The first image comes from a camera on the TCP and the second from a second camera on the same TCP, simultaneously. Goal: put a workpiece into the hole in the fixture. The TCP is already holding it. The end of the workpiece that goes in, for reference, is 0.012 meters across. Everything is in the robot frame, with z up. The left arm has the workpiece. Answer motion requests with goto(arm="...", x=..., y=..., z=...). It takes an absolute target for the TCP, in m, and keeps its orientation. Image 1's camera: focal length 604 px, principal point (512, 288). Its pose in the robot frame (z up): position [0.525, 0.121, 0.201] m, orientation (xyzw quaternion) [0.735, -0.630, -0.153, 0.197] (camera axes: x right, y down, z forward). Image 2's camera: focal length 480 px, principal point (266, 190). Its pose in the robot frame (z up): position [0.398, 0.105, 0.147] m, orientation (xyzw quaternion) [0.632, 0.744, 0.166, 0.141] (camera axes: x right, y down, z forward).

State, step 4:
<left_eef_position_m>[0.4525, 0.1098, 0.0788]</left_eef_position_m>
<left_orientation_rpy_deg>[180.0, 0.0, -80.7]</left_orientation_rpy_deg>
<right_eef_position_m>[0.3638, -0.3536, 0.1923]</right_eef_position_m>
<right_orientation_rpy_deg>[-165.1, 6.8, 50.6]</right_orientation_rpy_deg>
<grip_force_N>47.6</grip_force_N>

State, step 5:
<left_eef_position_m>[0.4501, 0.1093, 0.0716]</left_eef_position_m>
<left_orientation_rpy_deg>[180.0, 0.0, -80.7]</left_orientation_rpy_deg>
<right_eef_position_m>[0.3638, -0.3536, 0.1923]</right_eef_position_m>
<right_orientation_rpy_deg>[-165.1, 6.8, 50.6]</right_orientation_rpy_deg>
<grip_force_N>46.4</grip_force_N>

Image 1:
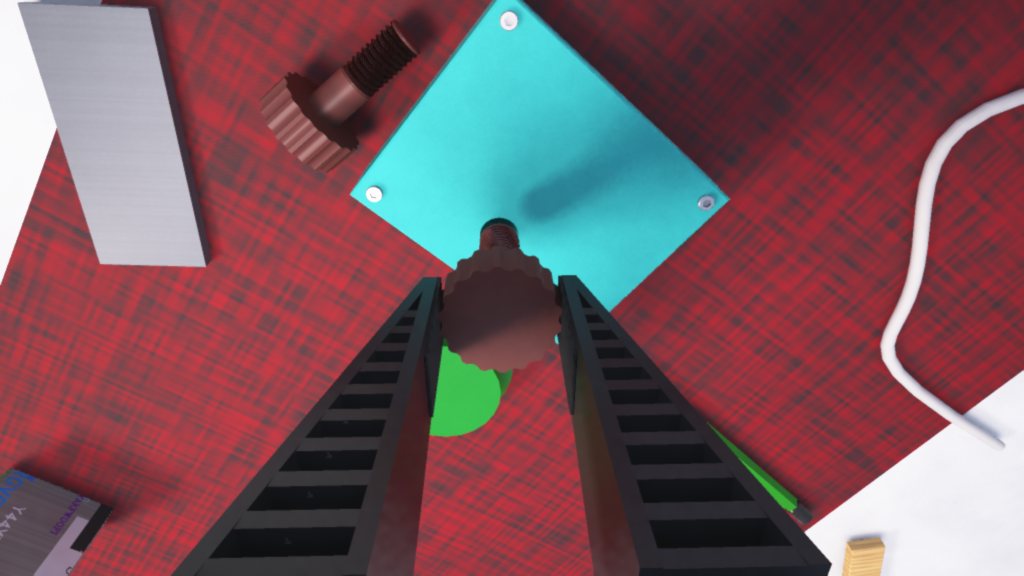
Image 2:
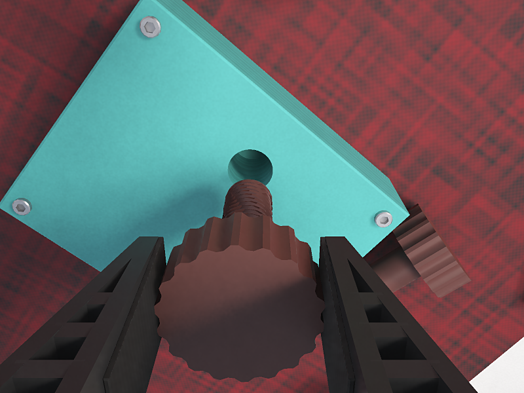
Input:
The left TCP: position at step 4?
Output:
[0.4525, 0.1098, 0.0788]
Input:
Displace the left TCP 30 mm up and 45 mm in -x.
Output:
goto(arm="left", x=0.4051, y=0.1093, z=0.1016)
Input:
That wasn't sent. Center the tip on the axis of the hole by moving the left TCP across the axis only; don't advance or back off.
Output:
goto(arm="left", x=0.4469, y=0.1088, z=0.0716)
